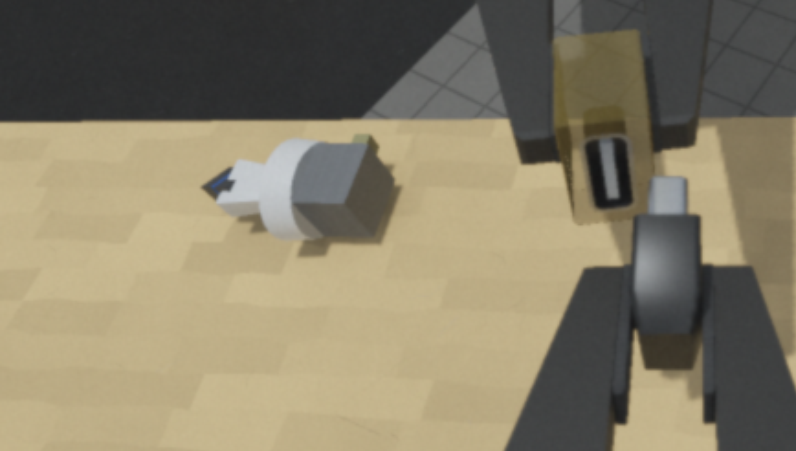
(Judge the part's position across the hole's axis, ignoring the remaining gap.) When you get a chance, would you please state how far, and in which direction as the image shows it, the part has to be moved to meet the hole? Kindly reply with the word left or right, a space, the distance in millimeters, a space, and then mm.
left 11 mm

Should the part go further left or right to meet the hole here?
left

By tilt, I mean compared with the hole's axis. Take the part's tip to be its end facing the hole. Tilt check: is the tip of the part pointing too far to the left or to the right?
right

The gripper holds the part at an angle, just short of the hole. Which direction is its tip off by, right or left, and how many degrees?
Right, 7.2 degrees

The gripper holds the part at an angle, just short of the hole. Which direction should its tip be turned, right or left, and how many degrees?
Left, 7.2 degrees

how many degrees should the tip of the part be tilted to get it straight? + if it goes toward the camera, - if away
-7.5°
